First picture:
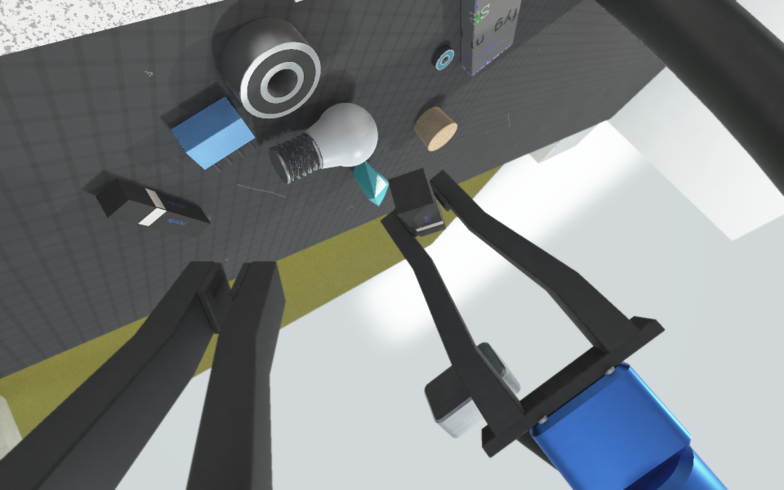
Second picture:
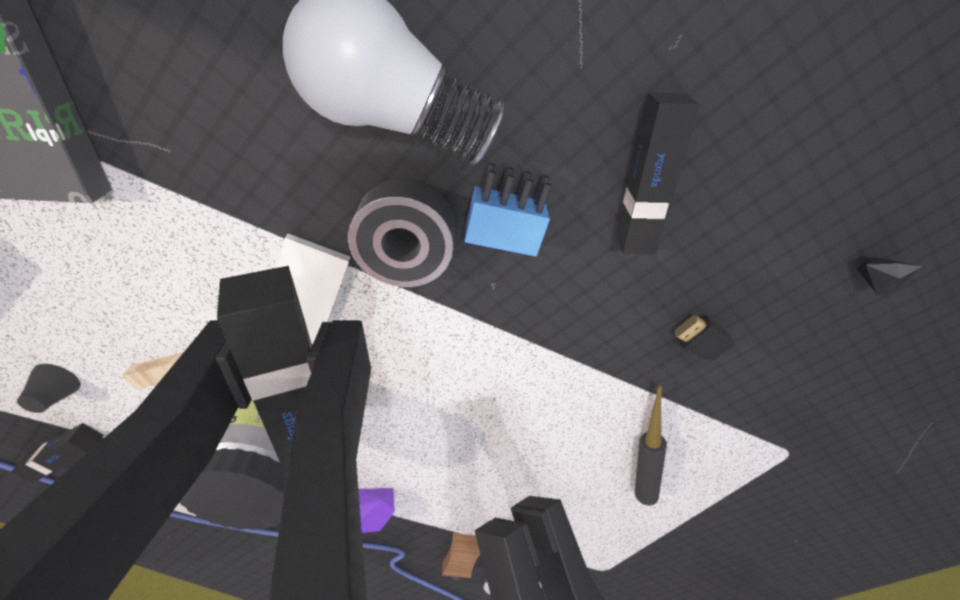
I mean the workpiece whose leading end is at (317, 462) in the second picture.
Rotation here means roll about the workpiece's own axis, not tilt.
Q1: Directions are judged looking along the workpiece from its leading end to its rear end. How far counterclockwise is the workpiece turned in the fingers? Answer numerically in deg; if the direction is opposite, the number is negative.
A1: -22
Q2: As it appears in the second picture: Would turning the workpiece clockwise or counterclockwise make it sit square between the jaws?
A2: Clockwise
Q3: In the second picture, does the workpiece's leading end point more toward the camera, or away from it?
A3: Away
